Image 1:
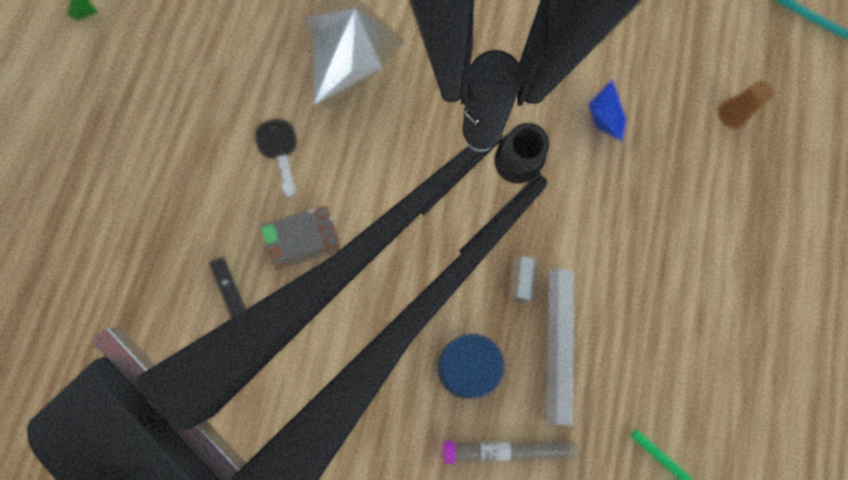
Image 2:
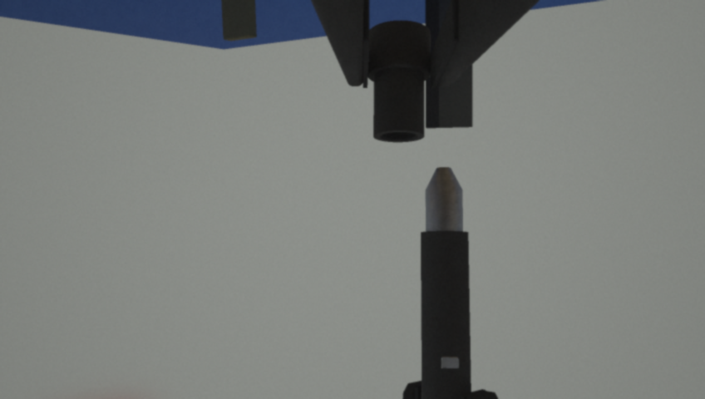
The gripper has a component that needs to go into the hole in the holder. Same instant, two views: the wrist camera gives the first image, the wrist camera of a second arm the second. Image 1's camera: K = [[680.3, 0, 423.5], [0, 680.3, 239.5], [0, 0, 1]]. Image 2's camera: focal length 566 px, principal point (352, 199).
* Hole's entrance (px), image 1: (527, 143)
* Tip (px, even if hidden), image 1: (479, 140)
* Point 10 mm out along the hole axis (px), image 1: (532, 135)
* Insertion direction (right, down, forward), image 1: [0.03, 0.07, 1.00]
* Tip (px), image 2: (443, 168)
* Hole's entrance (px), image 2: (398, 136)
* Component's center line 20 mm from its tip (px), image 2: (444, 264)
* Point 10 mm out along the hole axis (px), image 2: (398, 179)
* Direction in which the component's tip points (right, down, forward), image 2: [0.01, -0.99, 0.13]
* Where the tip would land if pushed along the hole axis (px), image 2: (443, 125)
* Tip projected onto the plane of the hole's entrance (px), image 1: (477, 148)

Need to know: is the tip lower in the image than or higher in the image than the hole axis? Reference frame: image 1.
Lower

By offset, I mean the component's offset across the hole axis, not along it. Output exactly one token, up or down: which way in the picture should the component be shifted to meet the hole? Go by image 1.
up

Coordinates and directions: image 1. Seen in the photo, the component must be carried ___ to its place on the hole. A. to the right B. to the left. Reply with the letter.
A

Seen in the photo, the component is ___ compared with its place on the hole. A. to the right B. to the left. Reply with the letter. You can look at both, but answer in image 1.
B

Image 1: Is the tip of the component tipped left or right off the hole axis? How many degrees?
0°

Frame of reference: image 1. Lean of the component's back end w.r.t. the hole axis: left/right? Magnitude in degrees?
0°
